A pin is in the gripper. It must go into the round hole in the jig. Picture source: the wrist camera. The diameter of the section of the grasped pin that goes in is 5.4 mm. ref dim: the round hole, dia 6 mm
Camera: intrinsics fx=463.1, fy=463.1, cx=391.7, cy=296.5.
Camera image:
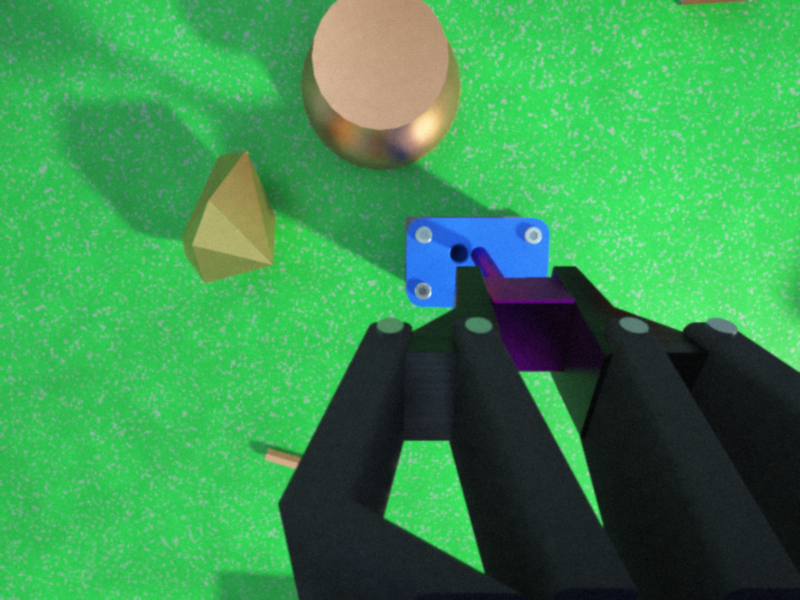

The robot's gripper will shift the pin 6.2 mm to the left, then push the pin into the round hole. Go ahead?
Not yet. Swing the pin's tail end 3.3 deg to the left and 13.4 deg toward the top of the picture, pivoting on its leading end. Then make that move, and guide it straight in.

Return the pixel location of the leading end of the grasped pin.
(479, 254)

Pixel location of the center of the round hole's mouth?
(459, 253)

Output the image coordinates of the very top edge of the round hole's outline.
(459, 244)

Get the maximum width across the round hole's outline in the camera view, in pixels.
19 px

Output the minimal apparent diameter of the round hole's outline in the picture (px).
18 px

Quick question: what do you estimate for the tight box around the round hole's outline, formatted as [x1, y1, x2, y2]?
[449, 244, 468, 262]

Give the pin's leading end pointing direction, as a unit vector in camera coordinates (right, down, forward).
[0.00, -0.37, 0.93]

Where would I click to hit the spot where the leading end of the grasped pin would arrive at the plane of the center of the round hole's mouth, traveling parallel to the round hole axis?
(478, 254)
